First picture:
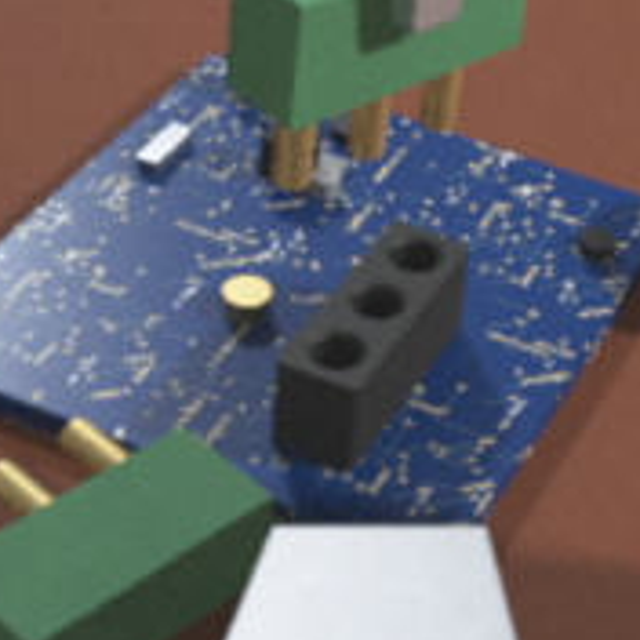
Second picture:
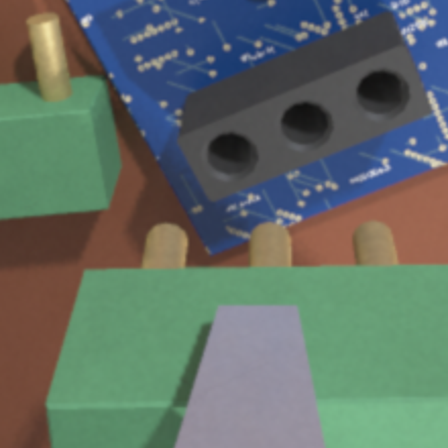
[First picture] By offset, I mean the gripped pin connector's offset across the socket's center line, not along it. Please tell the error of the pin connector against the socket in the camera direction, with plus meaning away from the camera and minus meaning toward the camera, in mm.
-3.8 mm
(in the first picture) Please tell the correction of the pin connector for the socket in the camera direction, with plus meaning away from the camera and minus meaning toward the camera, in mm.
+3.8 mm
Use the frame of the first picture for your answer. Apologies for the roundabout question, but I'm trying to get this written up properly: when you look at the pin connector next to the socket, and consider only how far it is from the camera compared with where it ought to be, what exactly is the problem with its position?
It's too close to the camera
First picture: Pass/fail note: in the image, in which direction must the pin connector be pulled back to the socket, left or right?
Right
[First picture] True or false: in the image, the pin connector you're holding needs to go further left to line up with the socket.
False
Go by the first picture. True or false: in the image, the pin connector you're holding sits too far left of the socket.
True
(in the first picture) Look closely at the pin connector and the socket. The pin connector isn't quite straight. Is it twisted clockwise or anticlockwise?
clockwise
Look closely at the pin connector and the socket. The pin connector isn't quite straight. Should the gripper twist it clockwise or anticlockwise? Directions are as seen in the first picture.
anticlockwise
